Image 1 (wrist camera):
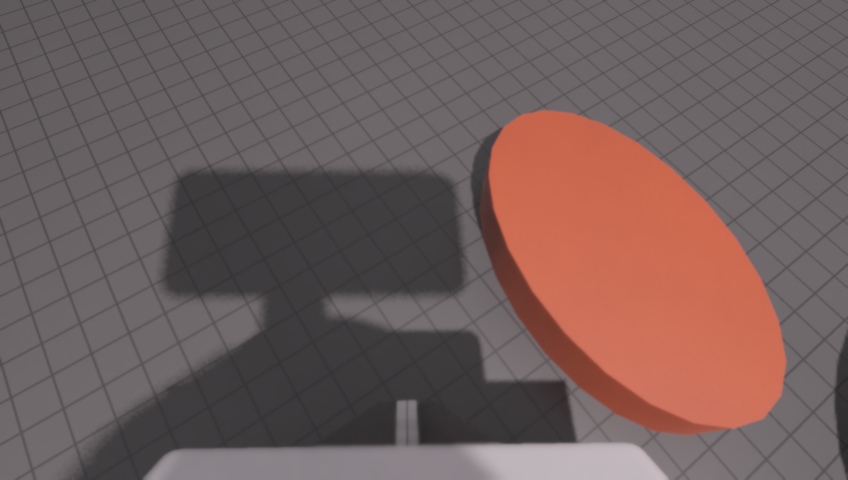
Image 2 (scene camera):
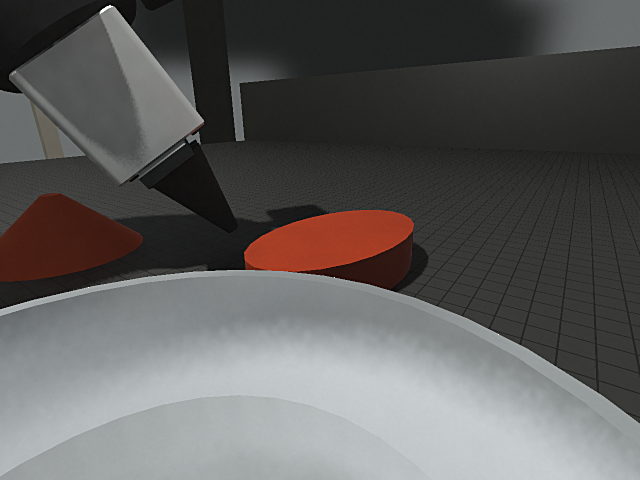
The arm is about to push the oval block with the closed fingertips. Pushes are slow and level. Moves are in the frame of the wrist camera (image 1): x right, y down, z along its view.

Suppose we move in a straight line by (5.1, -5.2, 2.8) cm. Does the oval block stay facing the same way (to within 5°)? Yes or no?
No

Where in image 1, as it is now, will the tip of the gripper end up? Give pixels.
(581, 201)

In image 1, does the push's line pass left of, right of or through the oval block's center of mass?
Left of it
